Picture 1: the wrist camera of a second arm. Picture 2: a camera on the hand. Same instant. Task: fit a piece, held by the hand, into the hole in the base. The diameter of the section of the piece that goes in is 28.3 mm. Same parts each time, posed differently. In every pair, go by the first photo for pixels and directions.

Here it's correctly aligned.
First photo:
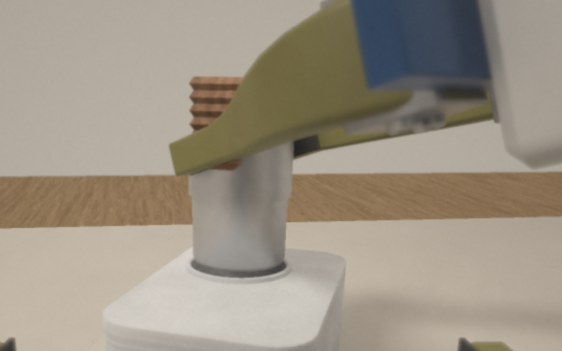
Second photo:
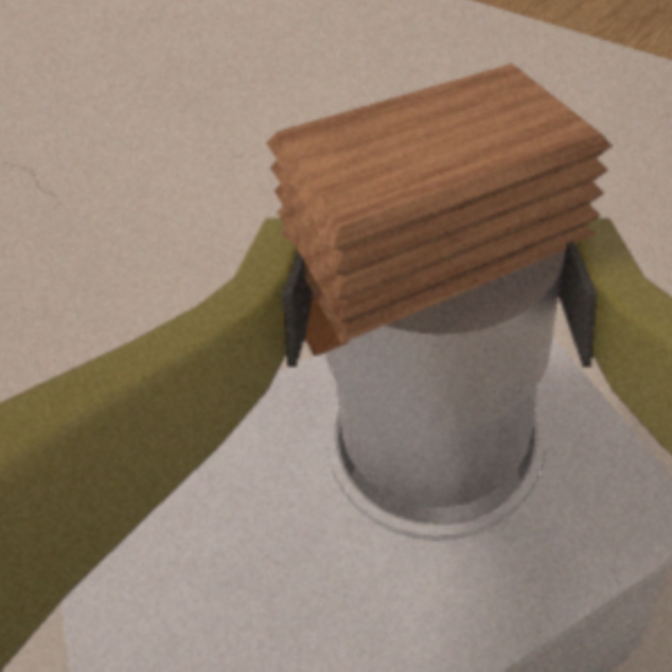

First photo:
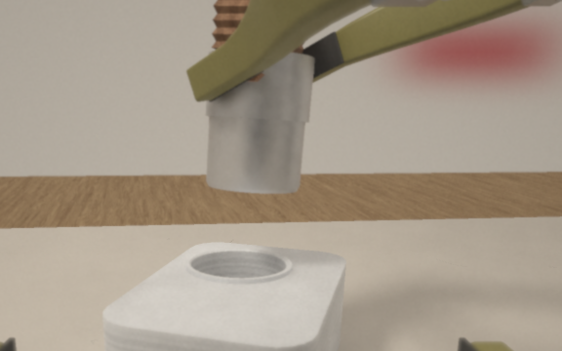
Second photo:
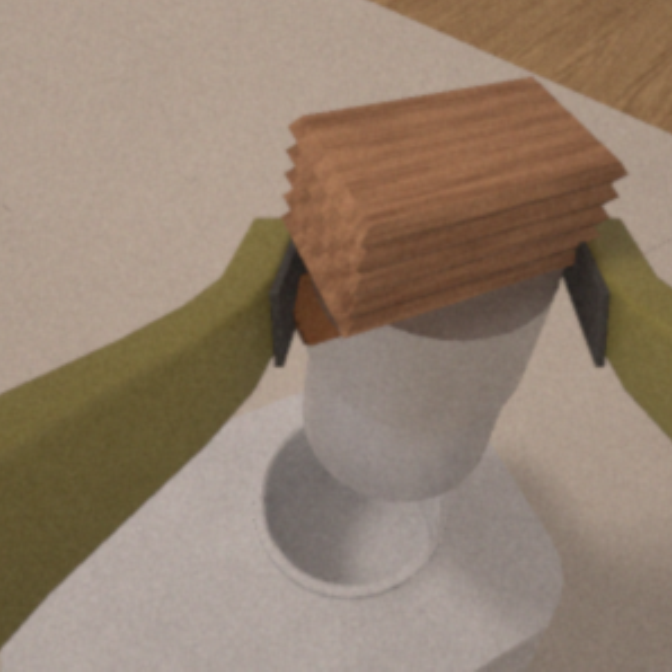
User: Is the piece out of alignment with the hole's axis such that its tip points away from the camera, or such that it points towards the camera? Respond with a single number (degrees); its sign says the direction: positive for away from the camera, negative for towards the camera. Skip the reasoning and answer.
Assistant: -3
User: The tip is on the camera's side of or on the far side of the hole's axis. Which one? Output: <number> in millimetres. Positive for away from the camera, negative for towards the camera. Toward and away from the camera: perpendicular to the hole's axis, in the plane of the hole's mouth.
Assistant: 4.2
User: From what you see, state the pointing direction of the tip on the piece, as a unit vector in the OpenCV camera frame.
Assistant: [-0.06, 0.96, 0.26]

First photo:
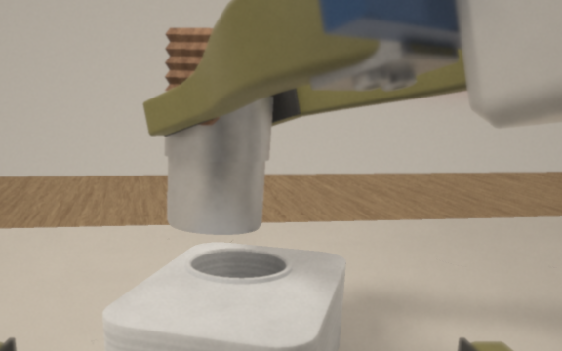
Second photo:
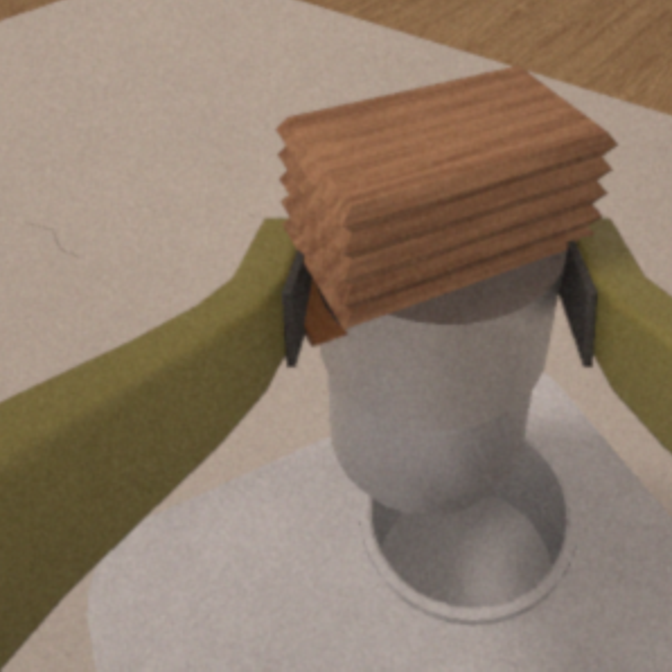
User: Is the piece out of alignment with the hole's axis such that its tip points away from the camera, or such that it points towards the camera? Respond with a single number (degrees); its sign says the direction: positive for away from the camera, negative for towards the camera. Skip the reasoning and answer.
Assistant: -2
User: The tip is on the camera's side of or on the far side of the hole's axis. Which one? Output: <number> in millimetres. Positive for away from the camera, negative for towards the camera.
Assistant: -1.4
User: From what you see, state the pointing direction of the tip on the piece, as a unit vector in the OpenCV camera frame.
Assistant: [-0.04, 0.96, 0.29]
